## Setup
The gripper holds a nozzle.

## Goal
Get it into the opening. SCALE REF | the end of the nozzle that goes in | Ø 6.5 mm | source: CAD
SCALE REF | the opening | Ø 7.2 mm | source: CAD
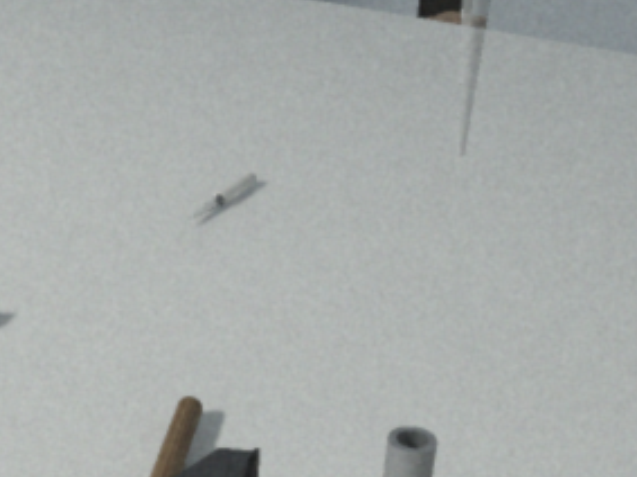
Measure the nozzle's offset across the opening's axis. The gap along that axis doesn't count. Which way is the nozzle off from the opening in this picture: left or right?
right
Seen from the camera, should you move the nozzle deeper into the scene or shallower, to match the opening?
Shallower
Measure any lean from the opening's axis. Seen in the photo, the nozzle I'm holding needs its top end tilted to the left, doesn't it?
No
